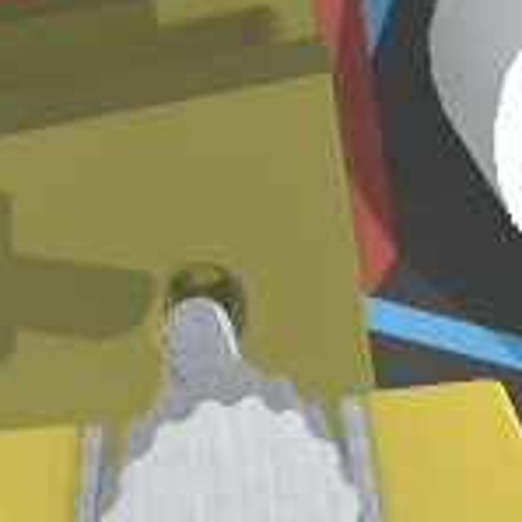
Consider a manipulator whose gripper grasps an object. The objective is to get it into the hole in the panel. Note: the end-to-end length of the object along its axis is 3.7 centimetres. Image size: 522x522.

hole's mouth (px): x=197, y=313
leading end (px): x=196, y=338
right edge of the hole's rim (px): x=233, y=310
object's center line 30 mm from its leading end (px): x=221, y=509
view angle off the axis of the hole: 36°
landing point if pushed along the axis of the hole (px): x=196, y=288
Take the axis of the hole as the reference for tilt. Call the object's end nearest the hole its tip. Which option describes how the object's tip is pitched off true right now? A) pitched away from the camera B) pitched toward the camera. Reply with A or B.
A
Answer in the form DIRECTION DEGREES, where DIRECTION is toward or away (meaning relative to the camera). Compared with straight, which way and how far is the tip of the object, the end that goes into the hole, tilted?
away 22
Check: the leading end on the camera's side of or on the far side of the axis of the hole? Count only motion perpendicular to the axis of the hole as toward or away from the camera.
camera's side
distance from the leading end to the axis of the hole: 2.1 mm
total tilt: 22°
